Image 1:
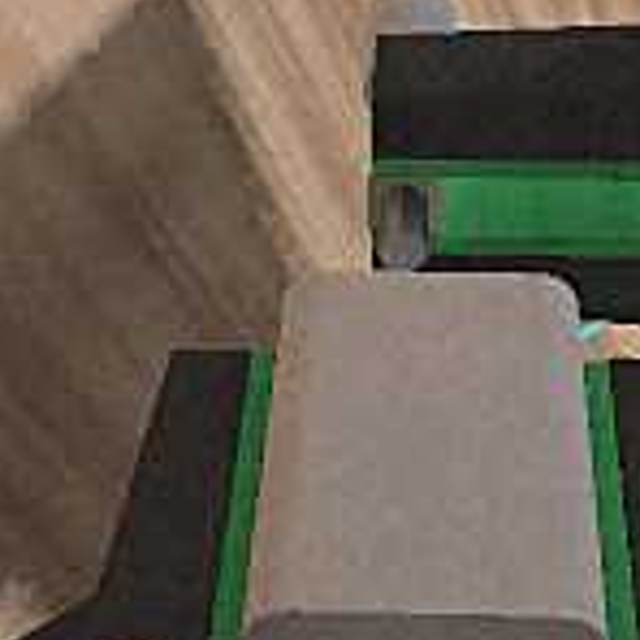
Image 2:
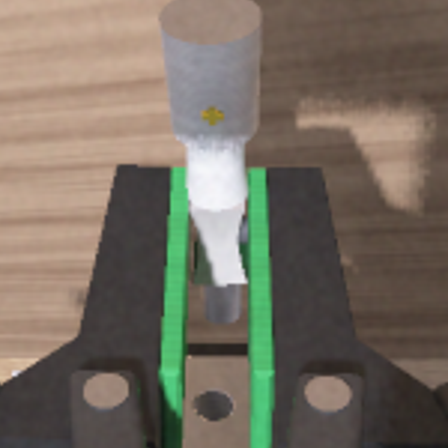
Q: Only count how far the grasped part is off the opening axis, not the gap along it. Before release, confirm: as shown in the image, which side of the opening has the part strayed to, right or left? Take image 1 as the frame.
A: Right

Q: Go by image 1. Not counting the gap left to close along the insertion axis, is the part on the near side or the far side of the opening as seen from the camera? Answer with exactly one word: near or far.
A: far

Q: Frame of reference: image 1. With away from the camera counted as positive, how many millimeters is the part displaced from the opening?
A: 1.0 mm

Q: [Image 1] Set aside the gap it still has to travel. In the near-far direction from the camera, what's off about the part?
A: It's too far from the camera.

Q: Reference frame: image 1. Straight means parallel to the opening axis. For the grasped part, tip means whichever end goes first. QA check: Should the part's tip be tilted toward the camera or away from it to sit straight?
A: The tip should be tilted 2° toward the camera.

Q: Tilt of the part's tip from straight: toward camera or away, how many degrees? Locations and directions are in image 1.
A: Away, 2°

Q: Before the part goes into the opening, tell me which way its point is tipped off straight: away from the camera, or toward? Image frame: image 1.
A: Away
